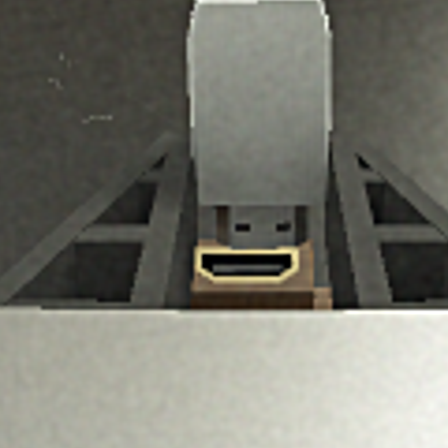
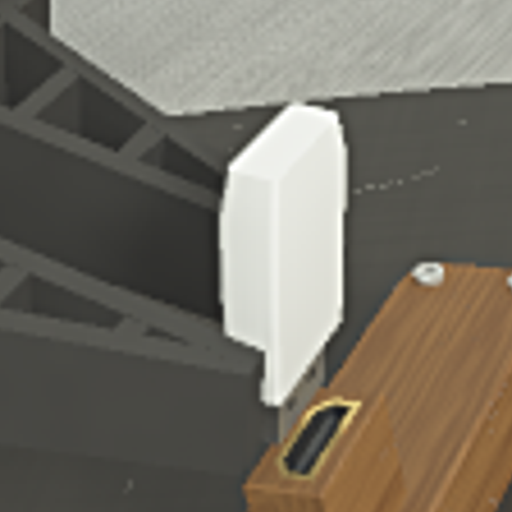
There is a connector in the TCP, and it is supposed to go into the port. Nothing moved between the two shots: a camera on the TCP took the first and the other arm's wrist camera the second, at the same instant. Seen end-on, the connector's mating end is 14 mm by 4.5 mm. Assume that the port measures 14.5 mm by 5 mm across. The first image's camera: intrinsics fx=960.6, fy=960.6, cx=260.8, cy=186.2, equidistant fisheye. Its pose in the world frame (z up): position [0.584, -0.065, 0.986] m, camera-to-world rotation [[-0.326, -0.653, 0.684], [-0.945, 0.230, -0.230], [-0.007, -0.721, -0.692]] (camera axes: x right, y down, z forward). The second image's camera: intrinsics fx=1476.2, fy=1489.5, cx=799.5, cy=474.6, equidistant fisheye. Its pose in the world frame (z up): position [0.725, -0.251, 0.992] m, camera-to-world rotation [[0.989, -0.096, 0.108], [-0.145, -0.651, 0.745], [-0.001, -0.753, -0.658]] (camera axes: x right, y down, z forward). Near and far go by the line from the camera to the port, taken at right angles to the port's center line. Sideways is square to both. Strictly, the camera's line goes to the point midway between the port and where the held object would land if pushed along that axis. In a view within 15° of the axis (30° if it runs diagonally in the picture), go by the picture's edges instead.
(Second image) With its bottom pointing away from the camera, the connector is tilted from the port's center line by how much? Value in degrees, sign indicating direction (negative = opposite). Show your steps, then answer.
If it were straight, the connector would be seen about 54° from end-on
It's seen about 48° from end-on
Its back end leans 54 - 48 = 6° towards the camera, so its bottom points away from the camera
Final answer: 6
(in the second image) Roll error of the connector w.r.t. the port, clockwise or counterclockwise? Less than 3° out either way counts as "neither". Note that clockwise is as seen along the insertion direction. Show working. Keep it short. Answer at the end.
Across its bottom, its midline runs from [272, 404] to [302, 413]
Matched to the port, that would run from [272, 404] to [302, 413]
So it's rolled about 0°
Final answer: neither
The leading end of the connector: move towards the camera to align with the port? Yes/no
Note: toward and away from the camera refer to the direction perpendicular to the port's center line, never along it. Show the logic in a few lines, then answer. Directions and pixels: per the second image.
The second image: bottom at [287, 408], port at [314, 437]
The first image: bottom at [262, 241], port at [246, 265]
Let g be the gap along the axis, d the offset away from the second image's camera, and s the offset to the right in the second image
s ≈ -2.6 mm
In the second image it looks 4.6 mm out along the axis: 0.8 g + 0.6 d = 4.6
In the first image it looks 3.5 mm out along the axis: 0.66 g - 0.41 d + 0.63 s = 3.5
Solving: g = 6.9 mm, d = -1.5 mm
Final answer: no
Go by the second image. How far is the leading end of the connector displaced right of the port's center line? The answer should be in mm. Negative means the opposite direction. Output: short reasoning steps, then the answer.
Bottom at [287, 408], port at [314, 437]
Gap along the axis ≈ 6.8 mm
Pushed straight in, it lands at [298, 449]
Its miss has a component of 18.8 px left
Scale that way ≈ 7.36 px/mm
Offset = 18.8 / 7.36 = 2.6 mm
Final answer: -2.6
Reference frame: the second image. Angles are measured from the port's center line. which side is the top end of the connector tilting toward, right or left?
right
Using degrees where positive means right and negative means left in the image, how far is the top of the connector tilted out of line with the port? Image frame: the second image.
10°
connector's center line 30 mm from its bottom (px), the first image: [259, 63]
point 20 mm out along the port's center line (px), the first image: [244, 173]
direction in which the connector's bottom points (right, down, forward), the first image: [0.02, 0.85, 0.52]
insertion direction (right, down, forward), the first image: [0.01, 0.72, 0.69]
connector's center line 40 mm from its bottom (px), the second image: [284, 144]
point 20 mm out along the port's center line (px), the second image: [283, 314]
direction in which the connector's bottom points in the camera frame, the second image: [-0.21, 0.72, 0.67]
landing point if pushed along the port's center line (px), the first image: [263, 271]
